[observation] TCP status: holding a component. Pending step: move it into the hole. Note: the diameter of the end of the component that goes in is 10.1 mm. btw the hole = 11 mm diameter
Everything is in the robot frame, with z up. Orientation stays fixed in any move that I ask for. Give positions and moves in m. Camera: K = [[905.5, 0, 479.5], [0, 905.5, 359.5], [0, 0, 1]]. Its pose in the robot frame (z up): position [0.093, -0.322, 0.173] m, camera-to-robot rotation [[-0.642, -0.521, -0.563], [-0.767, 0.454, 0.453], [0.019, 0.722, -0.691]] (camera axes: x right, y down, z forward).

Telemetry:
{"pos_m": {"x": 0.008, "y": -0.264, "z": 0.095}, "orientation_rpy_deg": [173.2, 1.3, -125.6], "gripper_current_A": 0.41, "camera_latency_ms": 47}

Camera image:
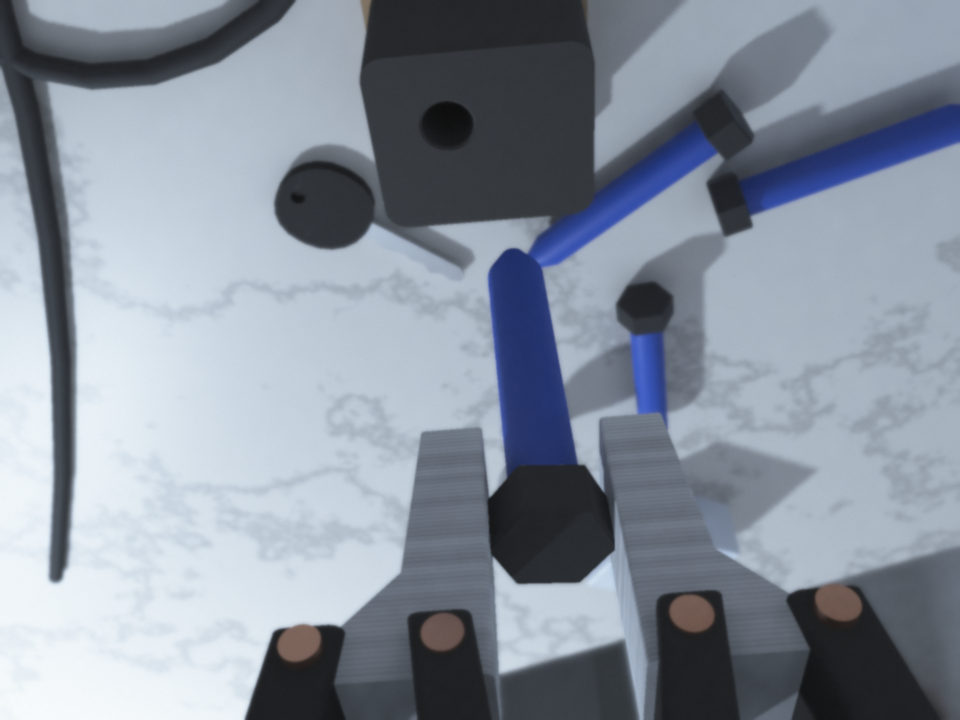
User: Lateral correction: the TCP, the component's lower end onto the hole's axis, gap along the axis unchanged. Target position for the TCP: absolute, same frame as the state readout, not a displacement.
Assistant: {"x": 0.019, "y": -0.257, "z": 0.095}
